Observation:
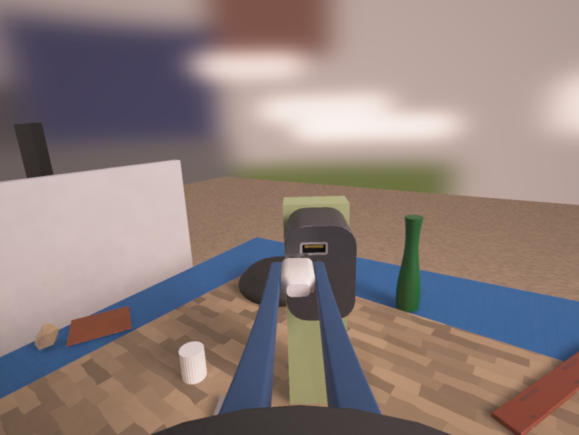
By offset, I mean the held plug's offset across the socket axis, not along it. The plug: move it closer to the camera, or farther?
Closer
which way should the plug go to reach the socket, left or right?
right
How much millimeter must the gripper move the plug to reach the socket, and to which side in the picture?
9 mm to the right
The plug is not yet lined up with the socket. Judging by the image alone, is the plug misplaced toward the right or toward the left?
Toward the left
